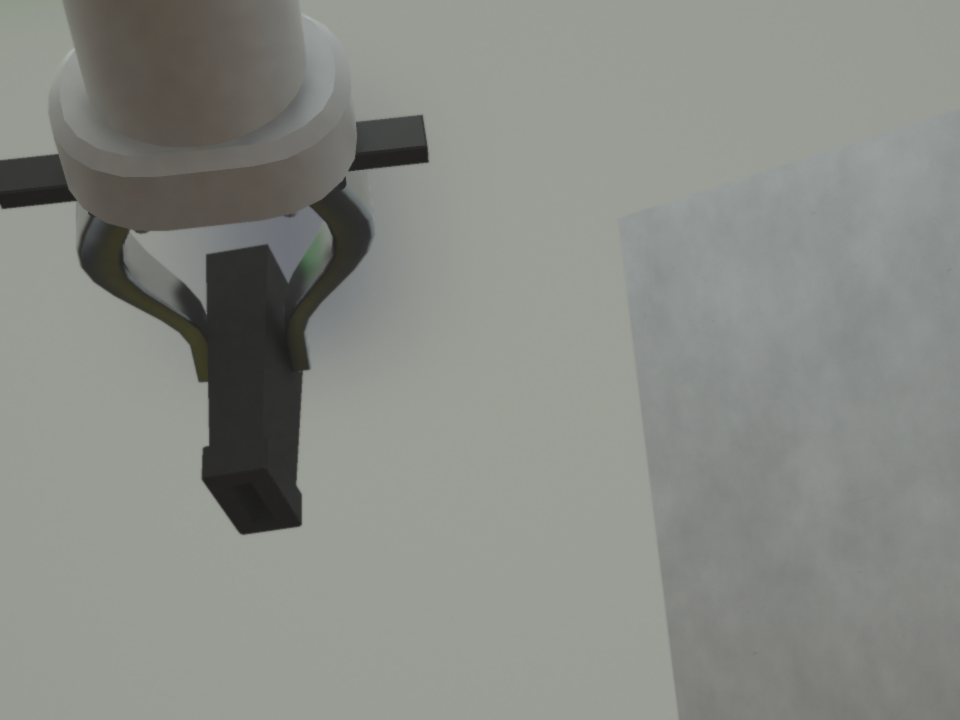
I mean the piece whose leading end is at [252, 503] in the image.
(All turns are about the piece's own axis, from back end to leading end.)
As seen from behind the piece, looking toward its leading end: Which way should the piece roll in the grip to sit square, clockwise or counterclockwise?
counterclockwise

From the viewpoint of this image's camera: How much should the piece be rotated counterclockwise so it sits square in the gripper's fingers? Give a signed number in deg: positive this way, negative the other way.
-11

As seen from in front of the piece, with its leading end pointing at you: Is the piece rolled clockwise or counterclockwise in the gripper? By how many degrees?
counterclockwise, 11 deg

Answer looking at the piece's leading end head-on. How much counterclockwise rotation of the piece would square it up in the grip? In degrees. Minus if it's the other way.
-11
